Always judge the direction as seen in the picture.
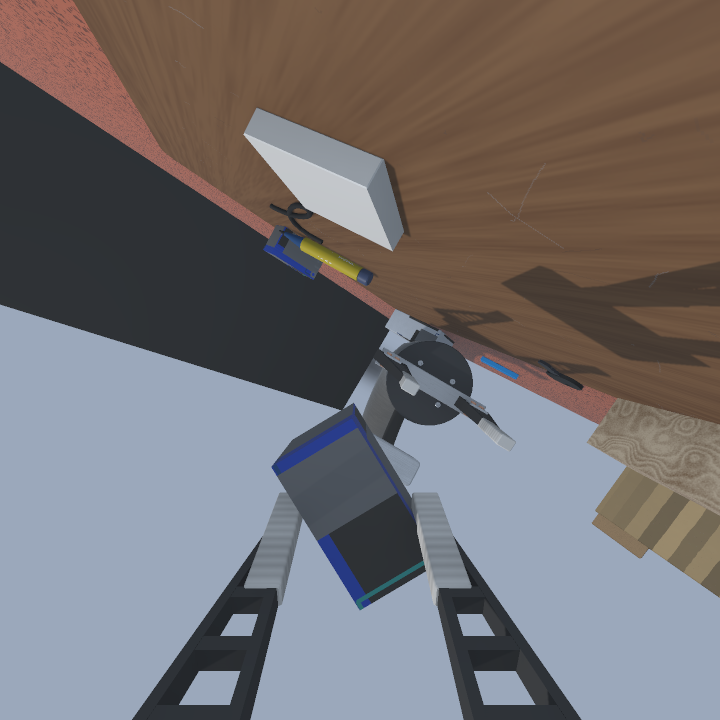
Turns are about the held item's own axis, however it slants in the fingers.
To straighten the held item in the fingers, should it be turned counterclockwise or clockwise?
Clockwise
